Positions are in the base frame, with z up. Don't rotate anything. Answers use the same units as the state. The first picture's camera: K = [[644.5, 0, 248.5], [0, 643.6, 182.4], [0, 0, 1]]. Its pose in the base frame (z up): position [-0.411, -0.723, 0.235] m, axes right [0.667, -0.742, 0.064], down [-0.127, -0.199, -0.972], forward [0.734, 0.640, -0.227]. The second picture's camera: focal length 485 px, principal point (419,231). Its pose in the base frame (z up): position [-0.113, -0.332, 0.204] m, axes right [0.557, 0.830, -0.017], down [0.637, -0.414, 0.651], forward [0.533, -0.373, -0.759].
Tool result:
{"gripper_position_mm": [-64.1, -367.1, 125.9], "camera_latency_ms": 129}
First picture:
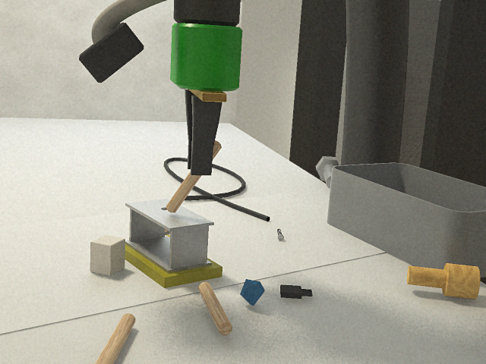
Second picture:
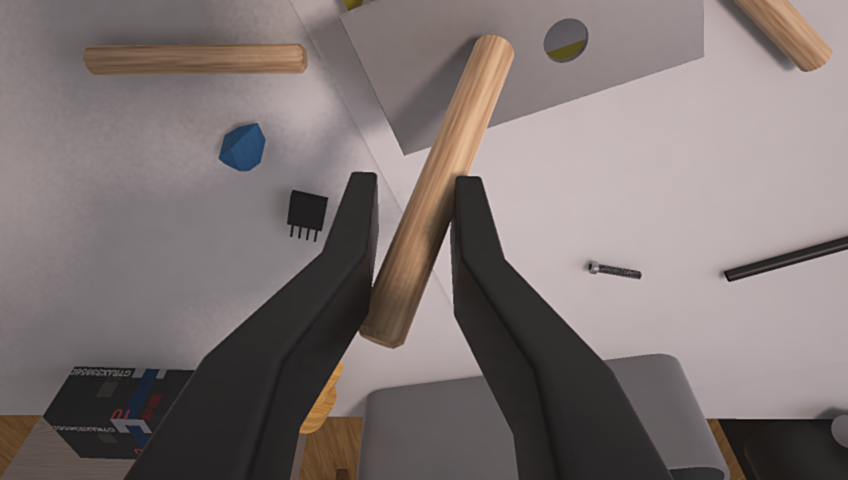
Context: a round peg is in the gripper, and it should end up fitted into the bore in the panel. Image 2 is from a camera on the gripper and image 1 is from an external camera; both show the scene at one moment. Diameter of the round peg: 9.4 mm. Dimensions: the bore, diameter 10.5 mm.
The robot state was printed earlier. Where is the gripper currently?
[-64.1, -367.1, 125.9]

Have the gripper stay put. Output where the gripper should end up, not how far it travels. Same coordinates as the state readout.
[-64.1, -367.1, 125.9]
